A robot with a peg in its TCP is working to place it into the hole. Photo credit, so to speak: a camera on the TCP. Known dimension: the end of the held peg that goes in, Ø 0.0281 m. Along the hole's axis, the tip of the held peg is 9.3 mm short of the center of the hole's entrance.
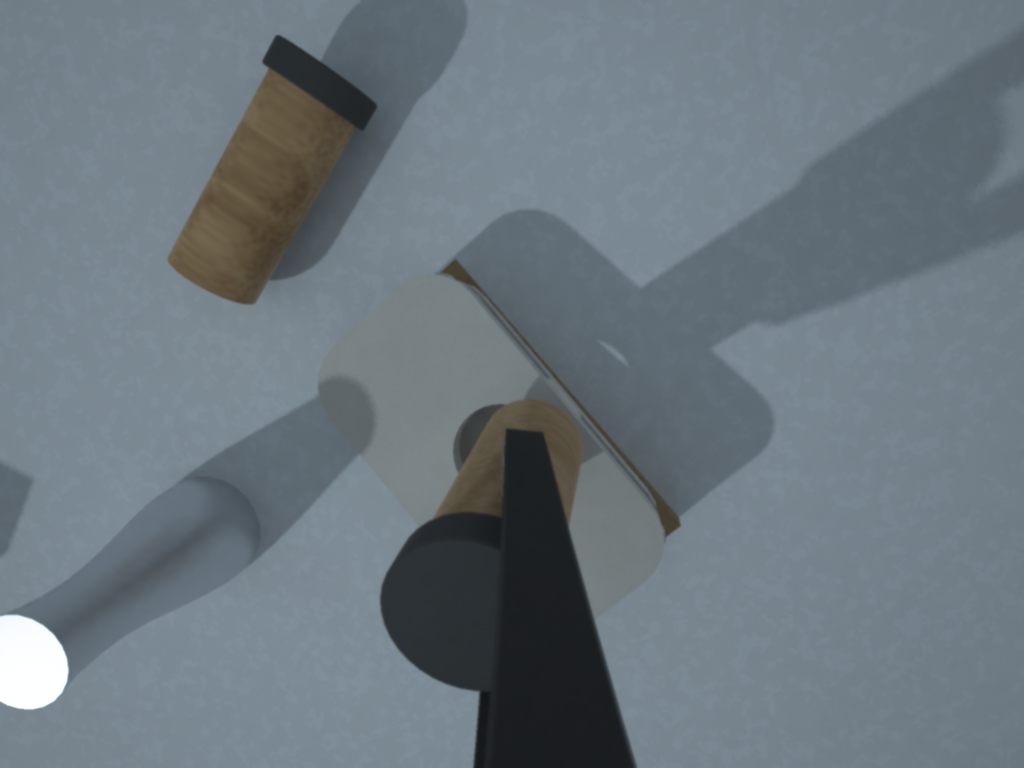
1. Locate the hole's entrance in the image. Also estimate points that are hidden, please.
[501, 453]
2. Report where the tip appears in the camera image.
[532, 446]
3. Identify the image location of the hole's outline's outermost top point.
[501, 404]
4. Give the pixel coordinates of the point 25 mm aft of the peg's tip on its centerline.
[516, 489]
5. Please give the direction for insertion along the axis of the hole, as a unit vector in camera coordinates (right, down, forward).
[0.15, -0.08, 0.99]
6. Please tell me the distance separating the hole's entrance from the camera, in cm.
19.3 cm
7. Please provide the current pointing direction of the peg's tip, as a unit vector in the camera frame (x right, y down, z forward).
[0.19, -0.33, 0.93]
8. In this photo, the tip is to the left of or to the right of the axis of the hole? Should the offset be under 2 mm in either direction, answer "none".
Right
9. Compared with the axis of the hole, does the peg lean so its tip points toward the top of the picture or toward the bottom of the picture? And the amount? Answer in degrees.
Up, 15°
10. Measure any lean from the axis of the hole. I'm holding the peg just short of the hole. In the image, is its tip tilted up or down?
Up
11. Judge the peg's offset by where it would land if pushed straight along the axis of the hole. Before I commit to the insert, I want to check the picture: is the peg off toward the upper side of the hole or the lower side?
It's off toward the upper side in the picture.
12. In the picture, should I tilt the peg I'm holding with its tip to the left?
Yes
